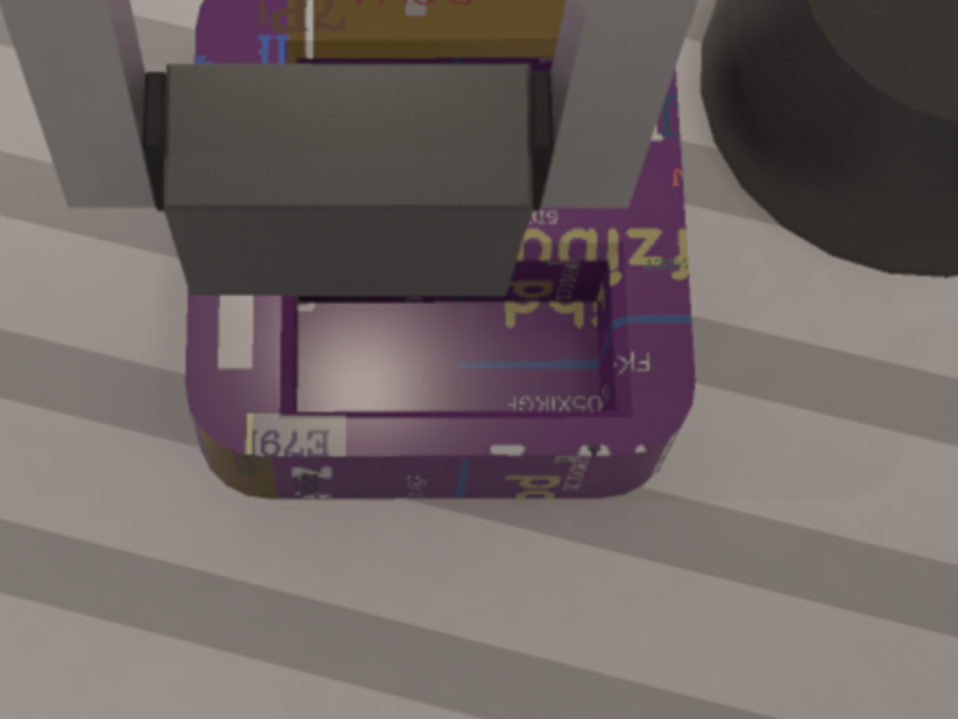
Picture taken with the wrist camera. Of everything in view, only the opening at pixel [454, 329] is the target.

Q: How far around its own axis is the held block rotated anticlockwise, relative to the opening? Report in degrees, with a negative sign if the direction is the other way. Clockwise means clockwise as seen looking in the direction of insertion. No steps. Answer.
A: 0

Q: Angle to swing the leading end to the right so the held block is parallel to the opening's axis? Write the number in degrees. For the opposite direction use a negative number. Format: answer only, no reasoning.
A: 1

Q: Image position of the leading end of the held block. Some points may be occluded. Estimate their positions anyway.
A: (347, 233)

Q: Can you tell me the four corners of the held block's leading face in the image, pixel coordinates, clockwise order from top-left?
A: (195, 174), (499, 174), (500, 293), (194, 292)

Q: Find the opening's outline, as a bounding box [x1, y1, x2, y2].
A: [292, 253, 618, 406]

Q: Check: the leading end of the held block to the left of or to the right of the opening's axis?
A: Left

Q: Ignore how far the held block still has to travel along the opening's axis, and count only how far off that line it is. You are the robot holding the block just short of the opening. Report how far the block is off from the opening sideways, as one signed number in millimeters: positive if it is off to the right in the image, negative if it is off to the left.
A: -15.8 mm

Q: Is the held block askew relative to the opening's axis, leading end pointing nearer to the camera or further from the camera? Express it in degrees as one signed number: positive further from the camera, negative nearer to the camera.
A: 8

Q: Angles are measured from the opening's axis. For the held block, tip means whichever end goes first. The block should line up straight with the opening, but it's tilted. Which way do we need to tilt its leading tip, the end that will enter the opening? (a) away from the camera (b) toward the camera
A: b

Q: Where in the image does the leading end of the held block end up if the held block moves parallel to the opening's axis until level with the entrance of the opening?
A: (349, 342)

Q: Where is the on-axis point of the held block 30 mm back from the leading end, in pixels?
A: (348, 143)

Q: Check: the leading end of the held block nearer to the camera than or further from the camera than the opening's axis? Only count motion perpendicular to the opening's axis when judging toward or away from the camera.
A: Nearer

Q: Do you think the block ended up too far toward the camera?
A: Yes

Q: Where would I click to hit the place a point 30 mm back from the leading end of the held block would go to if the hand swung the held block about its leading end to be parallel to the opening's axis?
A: (345, 109)

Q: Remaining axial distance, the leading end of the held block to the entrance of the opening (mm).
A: 35.0 mm

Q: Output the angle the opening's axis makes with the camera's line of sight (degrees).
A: 25 deg

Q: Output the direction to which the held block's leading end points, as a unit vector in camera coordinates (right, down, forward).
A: [0.00, 0.14, 0.99]
